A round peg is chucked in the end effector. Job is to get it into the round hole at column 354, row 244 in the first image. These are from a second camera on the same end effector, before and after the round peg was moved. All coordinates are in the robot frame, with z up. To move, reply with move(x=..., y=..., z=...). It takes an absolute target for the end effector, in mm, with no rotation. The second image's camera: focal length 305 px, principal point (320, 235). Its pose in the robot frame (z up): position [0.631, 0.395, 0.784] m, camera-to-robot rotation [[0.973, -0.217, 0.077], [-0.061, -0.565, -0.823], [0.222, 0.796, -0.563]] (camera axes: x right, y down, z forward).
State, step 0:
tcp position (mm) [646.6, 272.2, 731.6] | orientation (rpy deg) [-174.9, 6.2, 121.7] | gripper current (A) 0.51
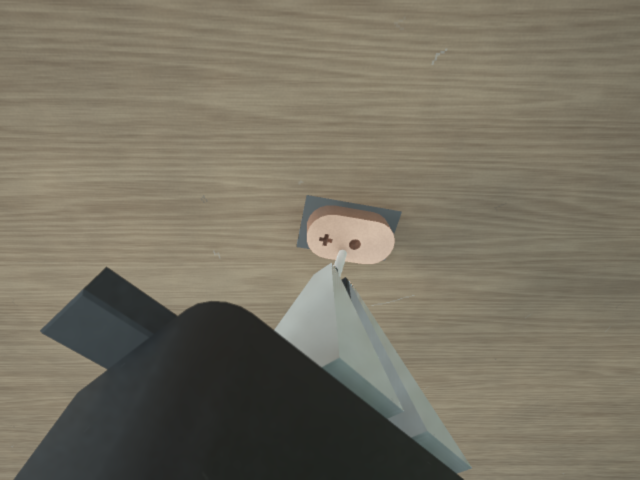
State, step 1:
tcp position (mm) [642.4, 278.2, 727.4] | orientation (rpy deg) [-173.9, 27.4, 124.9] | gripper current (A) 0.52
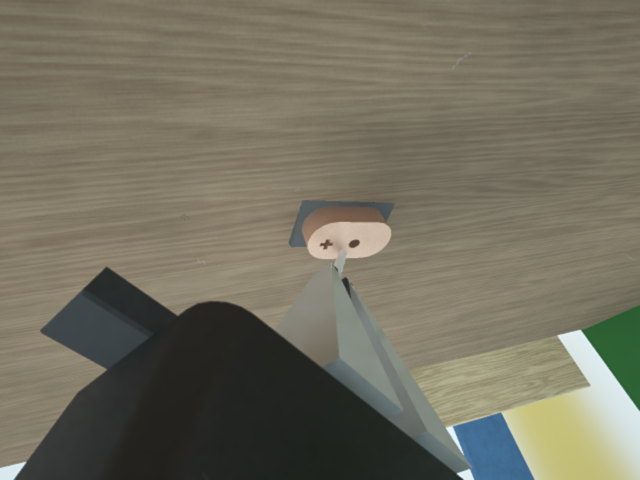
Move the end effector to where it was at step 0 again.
move(x=646.6, y=272.2, z=731.6)
